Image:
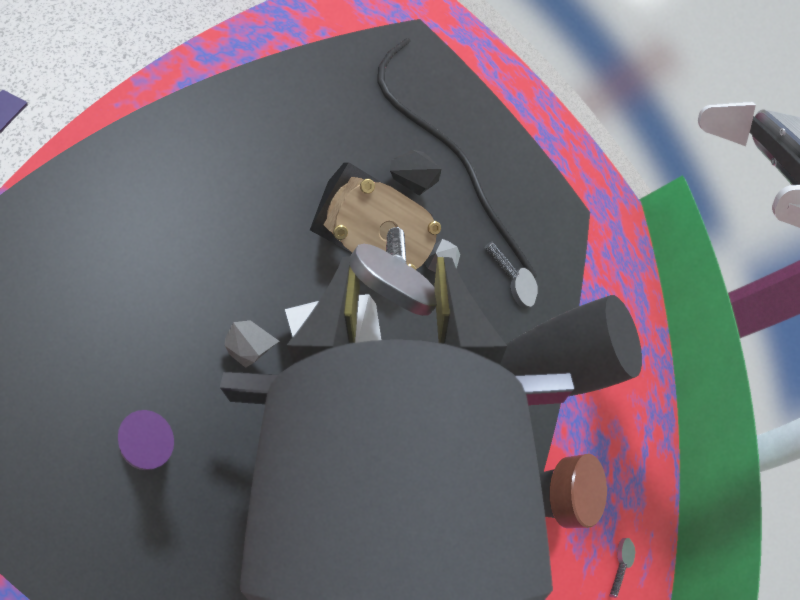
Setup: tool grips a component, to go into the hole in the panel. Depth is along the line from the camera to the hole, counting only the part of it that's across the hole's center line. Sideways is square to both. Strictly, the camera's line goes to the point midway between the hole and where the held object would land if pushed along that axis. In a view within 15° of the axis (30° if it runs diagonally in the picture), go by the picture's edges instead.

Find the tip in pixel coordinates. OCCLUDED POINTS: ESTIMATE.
[395, 235]
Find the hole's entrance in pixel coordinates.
[388, 231]
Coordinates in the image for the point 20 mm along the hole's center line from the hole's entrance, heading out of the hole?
[403, 239]
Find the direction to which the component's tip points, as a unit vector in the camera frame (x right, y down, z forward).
[-0.01, -0.47, 0.88]
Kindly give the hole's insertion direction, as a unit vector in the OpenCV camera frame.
[-0.34, -0.31, 0.89]
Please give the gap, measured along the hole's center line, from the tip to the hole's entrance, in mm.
10.3 mm
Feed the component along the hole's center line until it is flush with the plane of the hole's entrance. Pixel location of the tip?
[388, 231]
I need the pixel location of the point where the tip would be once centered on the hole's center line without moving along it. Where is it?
[396, 235]
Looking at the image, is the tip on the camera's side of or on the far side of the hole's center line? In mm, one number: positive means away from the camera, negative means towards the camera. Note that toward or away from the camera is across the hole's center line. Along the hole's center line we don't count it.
-0.1
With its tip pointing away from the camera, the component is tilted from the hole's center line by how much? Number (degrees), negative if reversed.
12
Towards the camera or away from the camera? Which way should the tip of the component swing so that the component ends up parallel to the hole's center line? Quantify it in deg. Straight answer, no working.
Towards, 12 deg
